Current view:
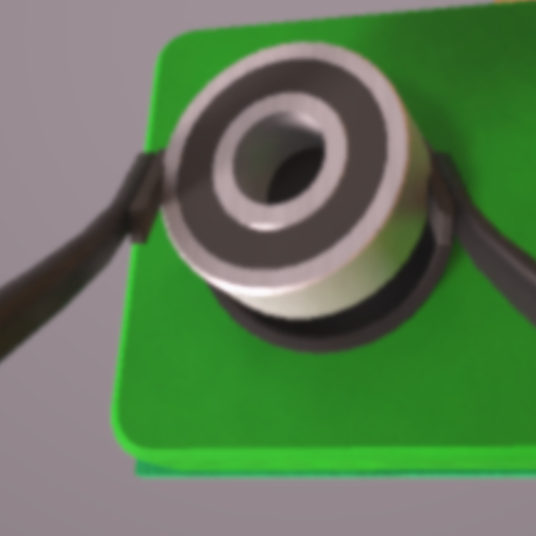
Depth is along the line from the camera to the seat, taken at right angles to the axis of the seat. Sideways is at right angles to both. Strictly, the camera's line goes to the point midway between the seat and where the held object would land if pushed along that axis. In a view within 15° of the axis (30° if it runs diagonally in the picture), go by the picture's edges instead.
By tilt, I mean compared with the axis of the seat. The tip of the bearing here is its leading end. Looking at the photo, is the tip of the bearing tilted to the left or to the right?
To the right.
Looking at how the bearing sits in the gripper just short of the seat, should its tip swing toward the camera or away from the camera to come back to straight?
Its tip should swing 5° away from the camera.
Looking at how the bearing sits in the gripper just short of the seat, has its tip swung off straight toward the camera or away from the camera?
Its tip has swung 5° toward the camera.
